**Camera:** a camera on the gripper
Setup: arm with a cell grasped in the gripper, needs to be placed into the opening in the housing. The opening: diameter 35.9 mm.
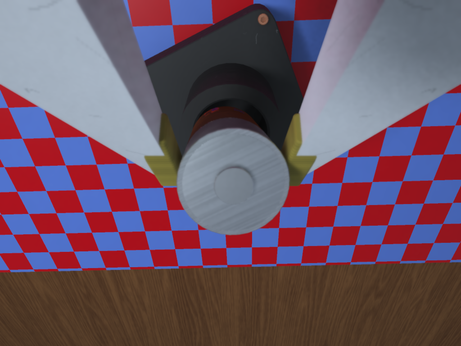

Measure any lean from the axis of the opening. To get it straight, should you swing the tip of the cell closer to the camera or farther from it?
closer
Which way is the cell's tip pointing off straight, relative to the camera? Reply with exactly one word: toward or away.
away
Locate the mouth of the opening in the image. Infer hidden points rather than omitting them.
[231, 135]
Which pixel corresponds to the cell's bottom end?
[225, 141]
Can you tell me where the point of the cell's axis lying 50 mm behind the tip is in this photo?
[231, 173]
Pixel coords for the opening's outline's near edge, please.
[231, 100]
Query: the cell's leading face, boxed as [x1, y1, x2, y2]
[190, 106, 260, 174]
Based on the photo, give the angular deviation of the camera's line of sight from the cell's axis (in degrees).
12°
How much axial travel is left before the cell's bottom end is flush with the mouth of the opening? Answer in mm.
7 mm
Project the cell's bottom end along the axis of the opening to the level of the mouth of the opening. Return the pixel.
[225, 134]
